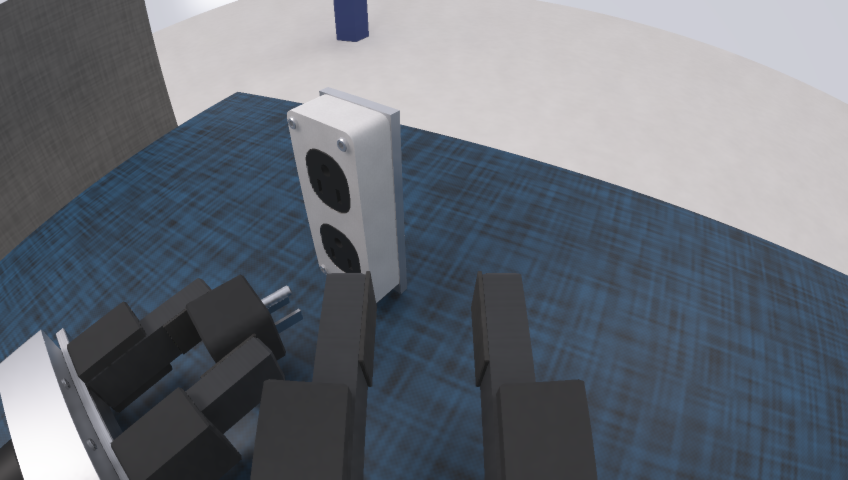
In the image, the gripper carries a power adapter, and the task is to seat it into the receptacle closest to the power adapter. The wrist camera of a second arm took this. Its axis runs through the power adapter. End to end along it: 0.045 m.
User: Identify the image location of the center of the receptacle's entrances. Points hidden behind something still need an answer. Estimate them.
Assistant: (339, 251)

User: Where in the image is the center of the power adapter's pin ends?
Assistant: (292, 298)

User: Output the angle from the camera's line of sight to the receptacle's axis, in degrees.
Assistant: 65 deg

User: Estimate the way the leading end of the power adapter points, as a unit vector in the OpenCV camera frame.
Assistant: [0.74, -0.44, 0.51]

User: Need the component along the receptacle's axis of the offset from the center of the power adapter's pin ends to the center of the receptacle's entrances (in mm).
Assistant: 35 mm

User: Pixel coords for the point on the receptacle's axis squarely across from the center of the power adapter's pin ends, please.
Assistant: (286, 292)

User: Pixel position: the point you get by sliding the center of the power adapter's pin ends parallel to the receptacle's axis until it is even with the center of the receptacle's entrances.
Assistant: (346, 256)

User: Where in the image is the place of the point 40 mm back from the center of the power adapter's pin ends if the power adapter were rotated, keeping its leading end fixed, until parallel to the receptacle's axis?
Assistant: (224, 351)

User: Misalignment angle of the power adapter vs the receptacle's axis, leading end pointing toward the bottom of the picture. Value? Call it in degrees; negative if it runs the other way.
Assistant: +7

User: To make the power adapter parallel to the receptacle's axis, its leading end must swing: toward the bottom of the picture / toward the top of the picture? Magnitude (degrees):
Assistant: Up, 7 deg

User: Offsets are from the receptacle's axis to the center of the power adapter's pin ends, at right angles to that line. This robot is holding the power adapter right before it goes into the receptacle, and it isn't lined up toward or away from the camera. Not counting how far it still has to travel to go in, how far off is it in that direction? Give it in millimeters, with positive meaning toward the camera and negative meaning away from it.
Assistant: +3 mm
